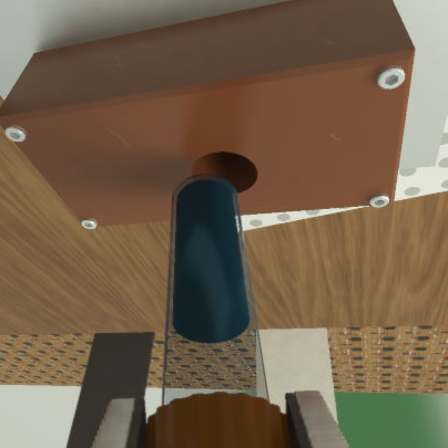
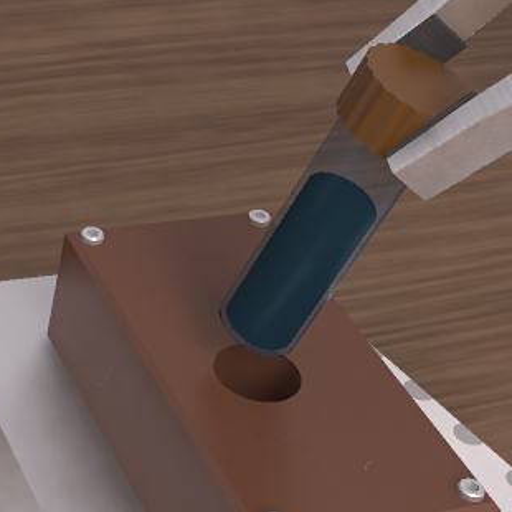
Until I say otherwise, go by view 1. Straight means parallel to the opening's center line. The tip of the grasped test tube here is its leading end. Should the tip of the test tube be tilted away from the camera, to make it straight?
No

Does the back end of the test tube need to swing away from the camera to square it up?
Yes

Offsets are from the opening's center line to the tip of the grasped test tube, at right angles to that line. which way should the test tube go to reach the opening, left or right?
right

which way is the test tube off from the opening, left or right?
left

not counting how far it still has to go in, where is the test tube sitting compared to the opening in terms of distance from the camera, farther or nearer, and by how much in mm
farther, 1.3 mm

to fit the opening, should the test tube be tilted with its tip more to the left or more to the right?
right

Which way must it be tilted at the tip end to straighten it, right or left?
right
